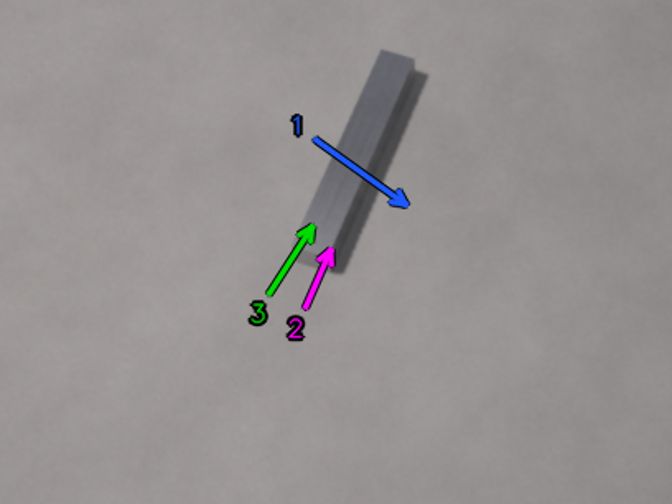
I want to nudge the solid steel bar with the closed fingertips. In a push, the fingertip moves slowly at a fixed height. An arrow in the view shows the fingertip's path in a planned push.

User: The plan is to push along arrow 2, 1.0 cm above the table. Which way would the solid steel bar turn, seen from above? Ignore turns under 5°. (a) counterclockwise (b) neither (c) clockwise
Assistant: b
